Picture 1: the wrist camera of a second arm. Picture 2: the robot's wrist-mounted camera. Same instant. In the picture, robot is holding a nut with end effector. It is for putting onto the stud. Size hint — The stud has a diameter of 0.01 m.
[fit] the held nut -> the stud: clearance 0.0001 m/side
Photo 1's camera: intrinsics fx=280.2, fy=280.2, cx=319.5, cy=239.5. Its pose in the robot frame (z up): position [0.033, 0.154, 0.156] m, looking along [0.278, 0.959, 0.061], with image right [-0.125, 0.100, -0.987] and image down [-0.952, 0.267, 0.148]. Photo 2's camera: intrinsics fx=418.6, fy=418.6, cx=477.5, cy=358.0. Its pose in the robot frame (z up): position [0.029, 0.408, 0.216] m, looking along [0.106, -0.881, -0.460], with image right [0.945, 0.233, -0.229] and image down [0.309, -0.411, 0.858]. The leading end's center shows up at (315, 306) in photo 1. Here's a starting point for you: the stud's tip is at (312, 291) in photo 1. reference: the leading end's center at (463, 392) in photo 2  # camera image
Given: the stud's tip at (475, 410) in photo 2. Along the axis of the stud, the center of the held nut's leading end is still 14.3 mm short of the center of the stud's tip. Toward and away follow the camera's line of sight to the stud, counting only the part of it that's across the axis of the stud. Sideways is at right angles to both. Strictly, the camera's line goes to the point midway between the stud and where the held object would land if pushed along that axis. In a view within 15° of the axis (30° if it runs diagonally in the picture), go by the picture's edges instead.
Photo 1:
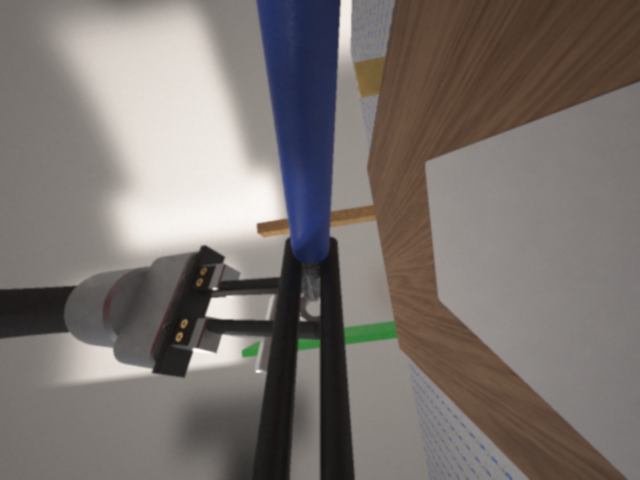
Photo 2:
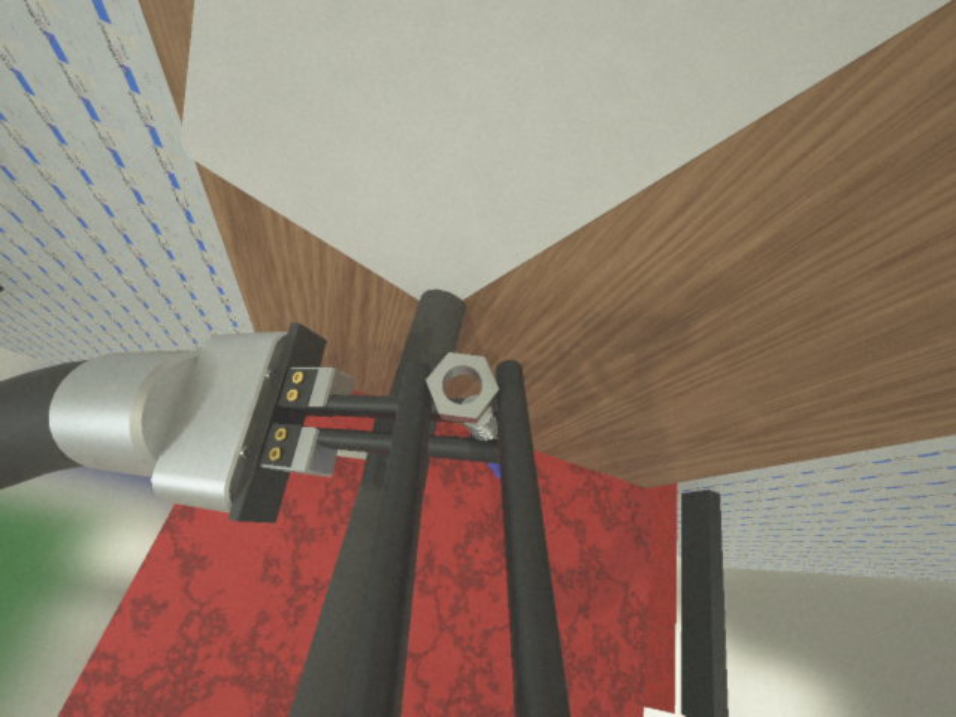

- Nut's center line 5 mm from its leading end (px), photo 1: (315, 308)
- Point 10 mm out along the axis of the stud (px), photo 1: (313, 300)
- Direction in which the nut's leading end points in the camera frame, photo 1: [0.04, -0.47, -0.88]
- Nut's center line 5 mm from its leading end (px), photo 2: (462, 388)
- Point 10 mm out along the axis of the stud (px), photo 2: (470, 401)
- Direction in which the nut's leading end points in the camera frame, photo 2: [0.00, 0.31, 0.95]
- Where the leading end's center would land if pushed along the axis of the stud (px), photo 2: (470, 406)
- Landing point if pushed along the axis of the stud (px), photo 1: (314, 294)

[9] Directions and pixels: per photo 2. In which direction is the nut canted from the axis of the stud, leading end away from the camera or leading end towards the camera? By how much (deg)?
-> Away, 6 deg

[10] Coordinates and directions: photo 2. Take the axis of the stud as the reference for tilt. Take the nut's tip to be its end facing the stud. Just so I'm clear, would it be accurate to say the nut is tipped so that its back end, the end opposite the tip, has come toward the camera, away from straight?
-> Yes

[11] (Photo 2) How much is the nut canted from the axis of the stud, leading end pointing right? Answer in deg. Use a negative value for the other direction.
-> -5

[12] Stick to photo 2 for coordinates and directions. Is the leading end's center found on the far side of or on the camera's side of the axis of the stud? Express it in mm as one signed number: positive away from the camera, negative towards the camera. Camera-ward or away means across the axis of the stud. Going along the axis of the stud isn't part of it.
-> 1.8

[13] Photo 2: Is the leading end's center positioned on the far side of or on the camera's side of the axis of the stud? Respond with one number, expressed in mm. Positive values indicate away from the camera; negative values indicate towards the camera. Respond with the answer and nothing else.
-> 1.8

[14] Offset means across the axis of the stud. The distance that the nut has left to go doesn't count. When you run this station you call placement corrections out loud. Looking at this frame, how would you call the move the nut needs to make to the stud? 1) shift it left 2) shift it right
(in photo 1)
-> 1

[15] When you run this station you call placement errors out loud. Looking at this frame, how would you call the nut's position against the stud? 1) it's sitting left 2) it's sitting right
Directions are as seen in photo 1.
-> 2
